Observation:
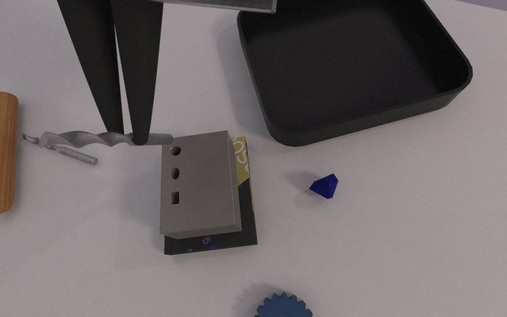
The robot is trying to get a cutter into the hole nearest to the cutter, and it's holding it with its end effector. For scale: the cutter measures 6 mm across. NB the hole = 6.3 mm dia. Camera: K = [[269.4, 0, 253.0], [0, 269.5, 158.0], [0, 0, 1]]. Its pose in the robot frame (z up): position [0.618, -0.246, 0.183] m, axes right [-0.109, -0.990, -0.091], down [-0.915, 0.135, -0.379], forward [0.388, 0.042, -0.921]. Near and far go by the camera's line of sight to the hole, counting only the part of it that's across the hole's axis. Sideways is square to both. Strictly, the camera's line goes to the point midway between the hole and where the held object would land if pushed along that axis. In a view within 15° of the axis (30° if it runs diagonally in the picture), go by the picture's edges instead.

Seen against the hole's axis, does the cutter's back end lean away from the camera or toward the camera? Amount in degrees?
Toward, 14.8 degrees
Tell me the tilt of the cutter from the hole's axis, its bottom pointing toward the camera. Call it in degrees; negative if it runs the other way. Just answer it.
-14.8
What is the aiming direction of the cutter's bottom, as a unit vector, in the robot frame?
[0.42, -0.18, -0.89]
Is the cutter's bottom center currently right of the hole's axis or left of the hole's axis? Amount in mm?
Right, 1.5 mm
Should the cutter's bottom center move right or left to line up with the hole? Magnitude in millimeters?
Left, 1.5 mm
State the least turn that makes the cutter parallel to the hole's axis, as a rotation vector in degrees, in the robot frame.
[11, 25, 0]
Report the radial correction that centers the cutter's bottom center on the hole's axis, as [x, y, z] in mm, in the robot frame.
[-0.3, 1.7, 0.0]
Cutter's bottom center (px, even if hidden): [169, 139]
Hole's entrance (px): [175, 150]
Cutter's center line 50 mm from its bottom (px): [99, 139]
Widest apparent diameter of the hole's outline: 11 px
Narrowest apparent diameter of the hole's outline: 9 px
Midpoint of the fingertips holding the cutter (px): [129, 142]
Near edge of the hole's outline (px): [178, 154]
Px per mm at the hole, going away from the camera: 1.4
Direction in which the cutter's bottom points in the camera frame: [0.22, -0.07, 0.97]
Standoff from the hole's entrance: 14.5 mm
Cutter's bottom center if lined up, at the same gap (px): [166, 139]
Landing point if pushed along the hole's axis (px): [178, 149]
